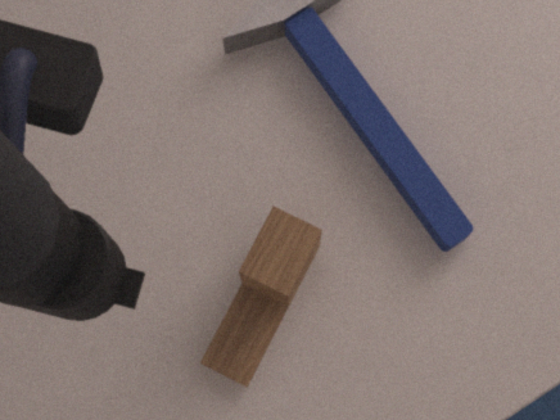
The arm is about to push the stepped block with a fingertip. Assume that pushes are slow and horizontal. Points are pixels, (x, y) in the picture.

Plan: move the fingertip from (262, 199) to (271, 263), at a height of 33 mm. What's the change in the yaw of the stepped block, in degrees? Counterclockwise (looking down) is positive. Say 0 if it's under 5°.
-8
